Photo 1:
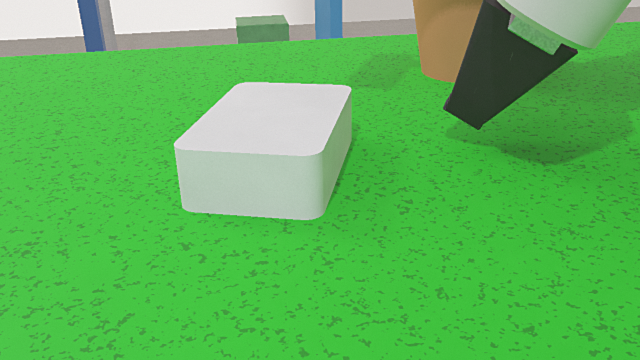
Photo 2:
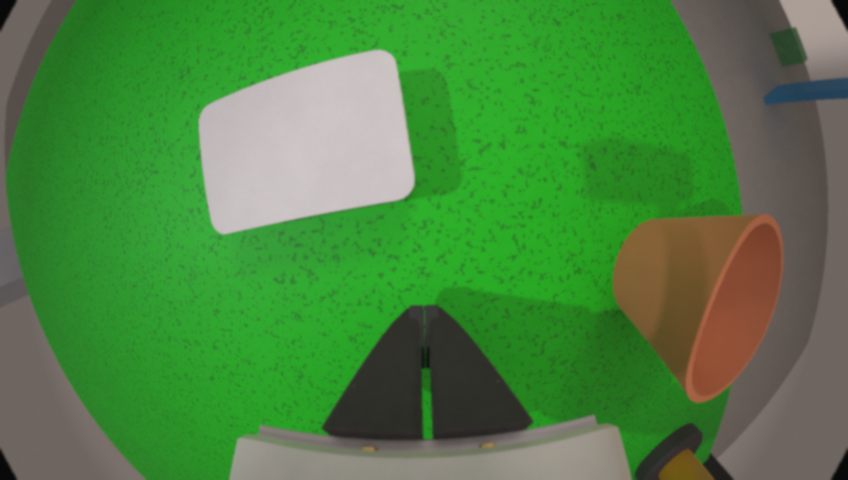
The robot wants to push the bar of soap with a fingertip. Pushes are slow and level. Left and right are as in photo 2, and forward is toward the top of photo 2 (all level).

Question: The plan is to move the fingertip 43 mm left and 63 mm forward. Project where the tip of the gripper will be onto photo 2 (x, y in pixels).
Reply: (319, 173)

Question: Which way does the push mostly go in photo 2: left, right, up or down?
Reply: up

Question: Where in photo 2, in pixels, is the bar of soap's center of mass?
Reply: (301, 146)

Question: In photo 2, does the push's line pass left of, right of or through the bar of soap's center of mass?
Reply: Through it

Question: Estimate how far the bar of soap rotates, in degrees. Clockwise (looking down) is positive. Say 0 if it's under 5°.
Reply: 0

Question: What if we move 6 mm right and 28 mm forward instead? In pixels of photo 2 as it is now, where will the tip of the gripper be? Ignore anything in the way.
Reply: (439, 257)

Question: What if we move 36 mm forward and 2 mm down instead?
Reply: (424, 236)
